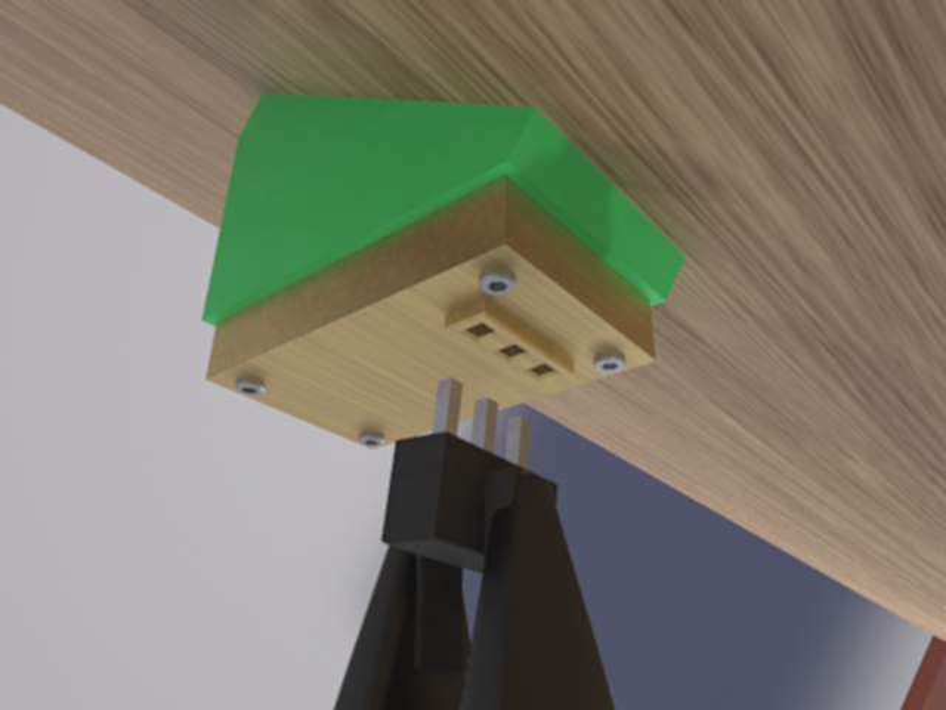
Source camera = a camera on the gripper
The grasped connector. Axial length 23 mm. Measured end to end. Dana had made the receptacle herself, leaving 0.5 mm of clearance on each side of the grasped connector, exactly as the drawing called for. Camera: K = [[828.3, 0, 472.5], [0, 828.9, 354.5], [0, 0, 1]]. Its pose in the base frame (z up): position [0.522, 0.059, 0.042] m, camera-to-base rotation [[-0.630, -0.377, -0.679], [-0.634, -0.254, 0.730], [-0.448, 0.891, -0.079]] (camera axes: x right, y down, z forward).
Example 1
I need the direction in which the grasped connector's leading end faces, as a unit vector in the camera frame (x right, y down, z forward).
[0.10, -0.91, 0.41]
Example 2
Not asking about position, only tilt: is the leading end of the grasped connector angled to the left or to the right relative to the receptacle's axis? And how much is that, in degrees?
5° right
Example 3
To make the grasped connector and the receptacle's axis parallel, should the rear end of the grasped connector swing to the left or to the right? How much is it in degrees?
5° right
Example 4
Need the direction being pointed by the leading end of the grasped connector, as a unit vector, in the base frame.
[0.00, 0.46, -0.89]
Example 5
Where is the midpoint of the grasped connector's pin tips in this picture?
[486, 401]
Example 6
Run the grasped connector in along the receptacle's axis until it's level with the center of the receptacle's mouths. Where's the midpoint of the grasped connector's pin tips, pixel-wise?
[487, 335]
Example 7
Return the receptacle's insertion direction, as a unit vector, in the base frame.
[0.00, 0.56, -0.83]
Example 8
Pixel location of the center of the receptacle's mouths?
[512, 353]
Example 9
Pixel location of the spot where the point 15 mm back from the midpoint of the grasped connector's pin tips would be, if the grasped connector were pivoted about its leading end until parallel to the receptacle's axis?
[485, 502]
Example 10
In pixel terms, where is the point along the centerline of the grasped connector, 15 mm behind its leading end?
[476, 504]
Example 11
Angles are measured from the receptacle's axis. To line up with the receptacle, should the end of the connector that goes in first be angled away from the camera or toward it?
away
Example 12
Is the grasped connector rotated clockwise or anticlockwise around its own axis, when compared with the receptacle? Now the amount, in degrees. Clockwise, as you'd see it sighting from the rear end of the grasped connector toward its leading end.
0°
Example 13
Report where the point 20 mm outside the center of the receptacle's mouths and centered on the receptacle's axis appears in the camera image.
[512, 475]
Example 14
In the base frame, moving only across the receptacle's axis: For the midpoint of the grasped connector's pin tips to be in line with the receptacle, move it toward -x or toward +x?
-x
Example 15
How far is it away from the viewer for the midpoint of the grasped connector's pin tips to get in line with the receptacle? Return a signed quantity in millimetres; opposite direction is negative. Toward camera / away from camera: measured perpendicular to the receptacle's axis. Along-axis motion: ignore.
5
